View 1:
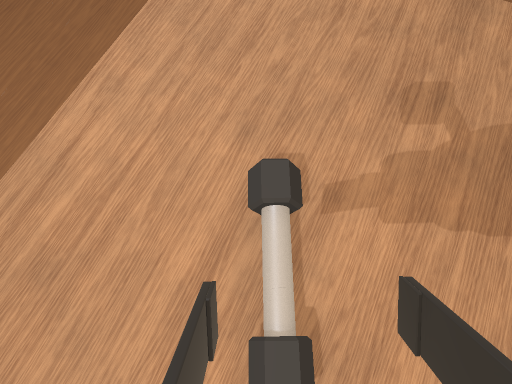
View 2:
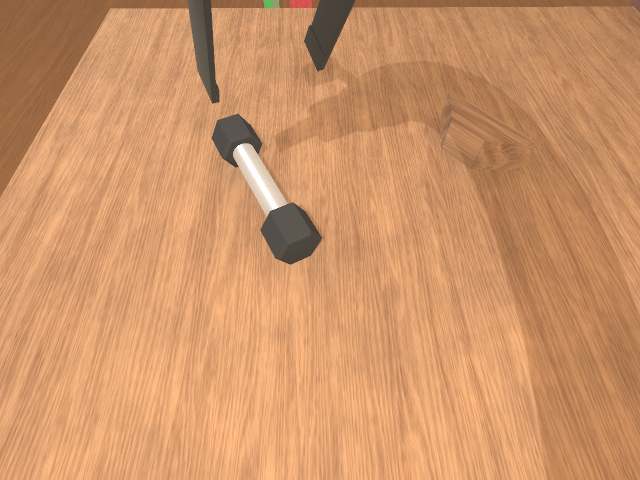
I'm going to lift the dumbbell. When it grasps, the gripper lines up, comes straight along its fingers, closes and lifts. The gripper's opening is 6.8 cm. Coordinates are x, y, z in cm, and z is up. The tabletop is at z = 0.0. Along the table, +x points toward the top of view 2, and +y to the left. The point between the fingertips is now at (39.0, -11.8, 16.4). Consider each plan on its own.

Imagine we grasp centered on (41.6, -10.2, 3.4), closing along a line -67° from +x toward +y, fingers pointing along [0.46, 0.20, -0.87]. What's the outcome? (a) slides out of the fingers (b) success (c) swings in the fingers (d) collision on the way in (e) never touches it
a

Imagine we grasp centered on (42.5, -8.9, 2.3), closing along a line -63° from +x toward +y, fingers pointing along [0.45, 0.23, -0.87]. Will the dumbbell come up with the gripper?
Yes

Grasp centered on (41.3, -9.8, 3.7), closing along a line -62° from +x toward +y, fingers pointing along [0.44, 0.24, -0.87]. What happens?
It slips out as the fingers close.
